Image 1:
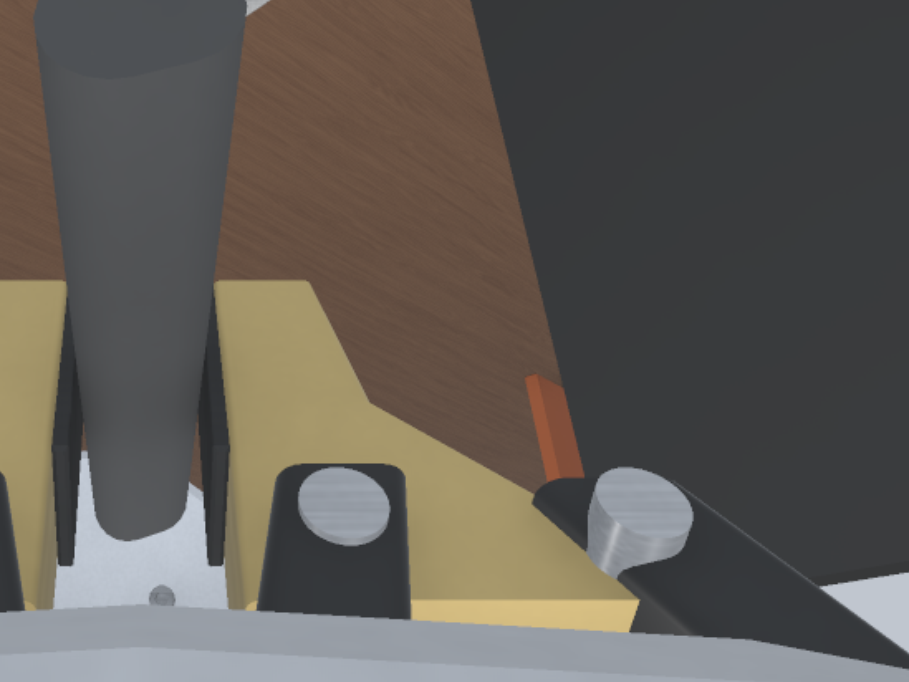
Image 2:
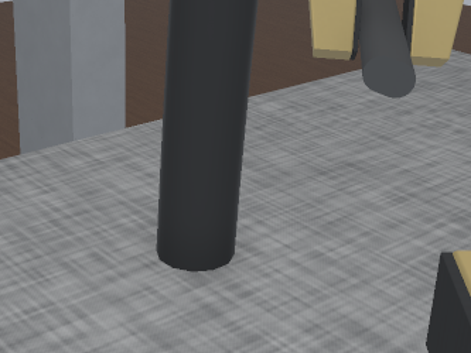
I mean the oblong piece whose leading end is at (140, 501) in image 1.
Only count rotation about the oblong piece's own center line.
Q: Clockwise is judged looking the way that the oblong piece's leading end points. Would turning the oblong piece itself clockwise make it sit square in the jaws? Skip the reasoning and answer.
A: Yes

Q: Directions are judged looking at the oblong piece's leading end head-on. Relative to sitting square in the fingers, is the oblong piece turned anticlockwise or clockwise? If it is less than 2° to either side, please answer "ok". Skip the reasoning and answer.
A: Clockwise

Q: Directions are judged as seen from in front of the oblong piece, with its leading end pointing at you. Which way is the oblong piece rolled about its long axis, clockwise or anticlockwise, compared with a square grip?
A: Clockwise
